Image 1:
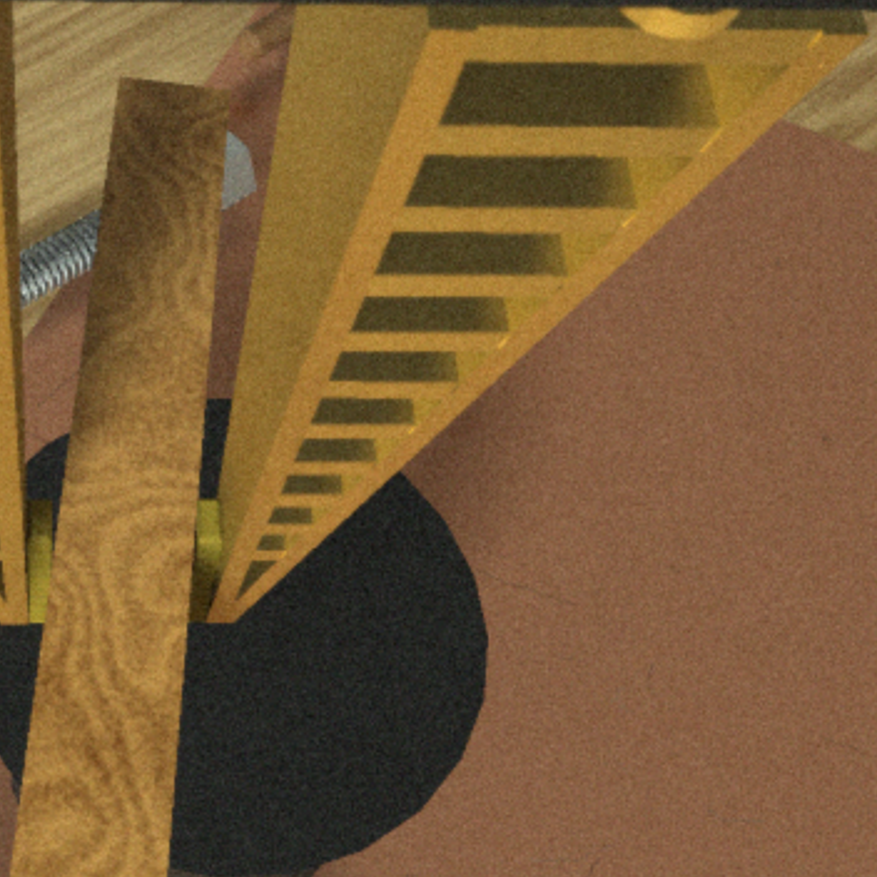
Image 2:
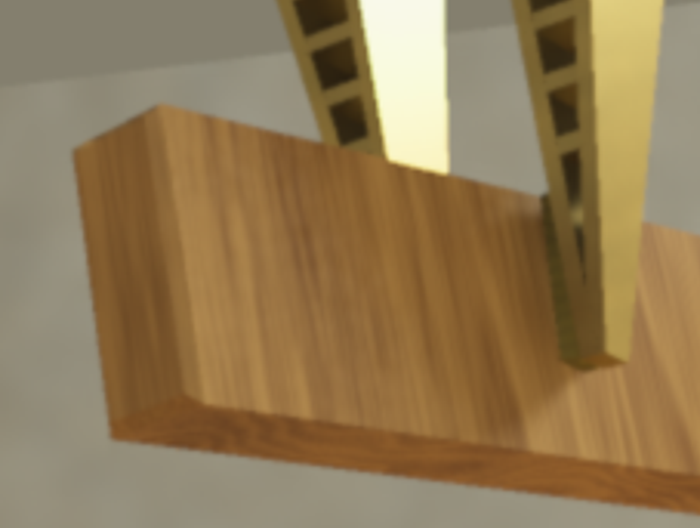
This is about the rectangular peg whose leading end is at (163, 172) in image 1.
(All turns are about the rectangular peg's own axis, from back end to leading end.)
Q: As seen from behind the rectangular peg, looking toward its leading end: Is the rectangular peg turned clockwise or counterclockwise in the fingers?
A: Clockwise
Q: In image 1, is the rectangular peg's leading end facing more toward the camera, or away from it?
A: Away
